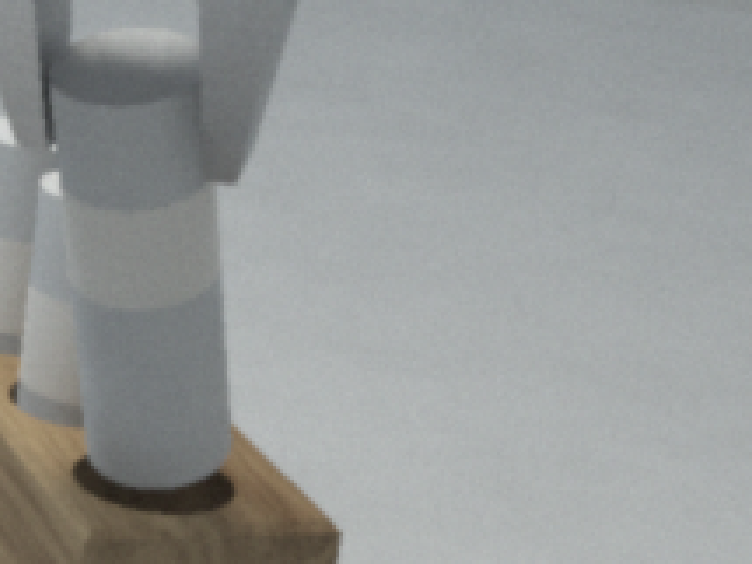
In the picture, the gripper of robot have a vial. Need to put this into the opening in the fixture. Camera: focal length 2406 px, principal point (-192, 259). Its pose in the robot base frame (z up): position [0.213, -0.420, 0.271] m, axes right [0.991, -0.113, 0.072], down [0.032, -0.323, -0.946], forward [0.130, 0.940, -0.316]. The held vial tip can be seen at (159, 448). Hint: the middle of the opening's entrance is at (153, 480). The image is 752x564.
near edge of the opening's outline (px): (149, 512)
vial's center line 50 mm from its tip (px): (140, 214)
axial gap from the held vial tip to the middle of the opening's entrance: 5.8 mm
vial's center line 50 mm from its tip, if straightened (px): (193, 182)

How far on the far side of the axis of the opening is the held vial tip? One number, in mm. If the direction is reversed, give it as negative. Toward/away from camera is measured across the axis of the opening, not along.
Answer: 1.3

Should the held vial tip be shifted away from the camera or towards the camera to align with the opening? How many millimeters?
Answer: towards, 1.3 mm

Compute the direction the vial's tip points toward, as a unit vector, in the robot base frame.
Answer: [0.24, 0.22, -0.95]

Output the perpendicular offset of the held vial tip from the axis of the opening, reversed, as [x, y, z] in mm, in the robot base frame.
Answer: [-0.7, -1.2, 0.0]

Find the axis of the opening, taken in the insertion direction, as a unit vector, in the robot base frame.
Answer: [0.00, 0.00, -1.00]

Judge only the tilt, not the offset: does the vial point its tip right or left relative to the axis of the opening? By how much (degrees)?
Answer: right, 9 deg

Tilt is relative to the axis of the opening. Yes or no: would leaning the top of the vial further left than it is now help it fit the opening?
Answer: no

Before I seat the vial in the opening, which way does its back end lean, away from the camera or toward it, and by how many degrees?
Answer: Toward the camera, by 17 degrees.

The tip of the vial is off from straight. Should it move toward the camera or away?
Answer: toward

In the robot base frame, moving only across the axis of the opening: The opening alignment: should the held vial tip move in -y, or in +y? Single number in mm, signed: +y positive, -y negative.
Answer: -1.2
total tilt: 19 deg
